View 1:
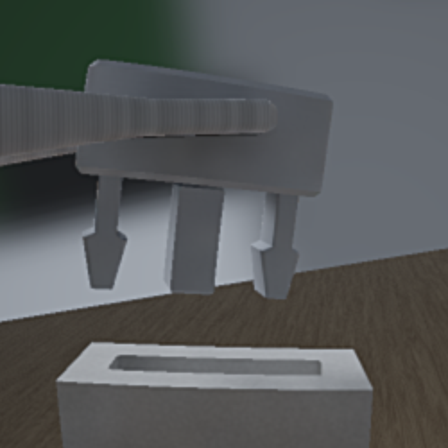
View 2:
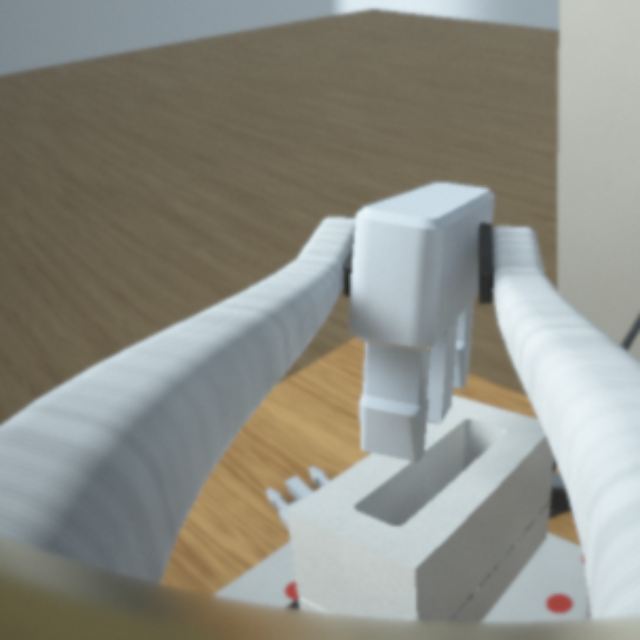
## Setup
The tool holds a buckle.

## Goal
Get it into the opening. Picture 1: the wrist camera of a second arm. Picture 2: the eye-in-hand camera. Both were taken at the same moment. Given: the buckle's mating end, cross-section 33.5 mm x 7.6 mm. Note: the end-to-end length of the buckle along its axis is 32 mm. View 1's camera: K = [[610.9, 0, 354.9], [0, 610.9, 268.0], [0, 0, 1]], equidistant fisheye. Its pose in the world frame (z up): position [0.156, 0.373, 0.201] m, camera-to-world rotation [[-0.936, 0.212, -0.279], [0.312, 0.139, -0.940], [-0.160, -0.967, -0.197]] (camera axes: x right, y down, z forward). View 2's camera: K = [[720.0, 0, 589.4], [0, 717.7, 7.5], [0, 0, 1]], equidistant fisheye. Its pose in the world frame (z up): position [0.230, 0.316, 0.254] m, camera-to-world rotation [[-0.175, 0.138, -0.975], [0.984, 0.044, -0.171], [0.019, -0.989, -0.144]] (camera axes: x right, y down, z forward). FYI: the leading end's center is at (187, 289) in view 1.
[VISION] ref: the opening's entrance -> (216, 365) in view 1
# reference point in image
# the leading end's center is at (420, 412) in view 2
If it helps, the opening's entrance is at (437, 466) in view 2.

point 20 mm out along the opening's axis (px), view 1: (217, 238)
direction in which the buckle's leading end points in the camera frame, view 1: [-0.14, 0.98, 0.13]
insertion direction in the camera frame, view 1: [-0.05, 0.99, 0.15]
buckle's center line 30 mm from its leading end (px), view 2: (435, 212)
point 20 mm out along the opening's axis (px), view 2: (438, 354)
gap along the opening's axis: 12.1 mm
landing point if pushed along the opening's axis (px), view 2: (420, 479)
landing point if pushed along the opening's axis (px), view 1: (188, 364)
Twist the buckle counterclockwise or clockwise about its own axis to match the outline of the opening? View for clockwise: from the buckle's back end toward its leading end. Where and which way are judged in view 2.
clockwise
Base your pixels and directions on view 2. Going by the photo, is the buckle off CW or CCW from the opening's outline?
It's off 16.6° CCW.
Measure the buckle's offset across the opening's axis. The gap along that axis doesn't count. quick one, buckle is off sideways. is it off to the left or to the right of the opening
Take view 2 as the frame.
to the left
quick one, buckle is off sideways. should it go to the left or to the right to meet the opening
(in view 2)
to the right
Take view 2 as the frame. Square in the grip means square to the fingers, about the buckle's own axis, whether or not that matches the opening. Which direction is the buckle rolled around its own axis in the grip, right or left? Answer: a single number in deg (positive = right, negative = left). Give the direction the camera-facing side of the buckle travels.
-11.1
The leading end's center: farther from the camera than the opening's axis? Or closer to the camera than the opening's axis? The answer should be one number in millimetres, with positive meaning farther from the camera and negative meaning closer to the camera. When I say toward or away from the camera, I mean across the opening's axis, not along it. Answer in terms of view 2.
-3.8
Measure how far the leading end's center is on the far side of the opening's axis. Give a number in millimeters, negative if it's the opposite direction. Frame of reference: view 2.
-3.8
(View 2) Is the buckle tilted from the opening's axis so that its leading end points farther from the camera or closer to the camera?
closer
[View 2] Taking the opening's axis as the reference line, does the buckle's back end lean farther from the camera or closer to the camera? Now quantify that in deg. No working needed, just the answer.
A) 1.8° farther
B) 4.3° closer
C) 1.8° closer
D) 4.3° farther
D
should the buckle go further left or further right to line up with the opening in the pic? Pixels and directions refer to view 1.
further right
